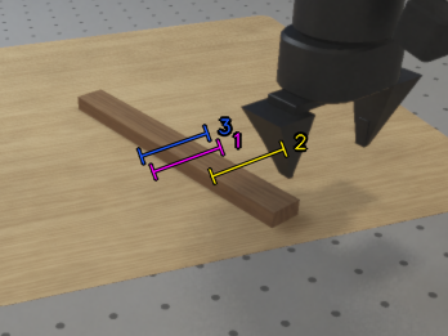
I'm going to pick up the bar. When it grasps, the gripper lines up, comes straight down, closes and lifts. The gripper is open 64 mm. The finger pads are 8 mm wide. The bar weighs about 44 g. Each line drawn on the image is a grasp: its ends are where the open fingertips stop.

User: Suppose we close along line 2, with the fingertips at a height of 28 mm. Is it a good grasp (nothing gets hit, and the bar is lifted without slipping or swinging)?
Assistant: No
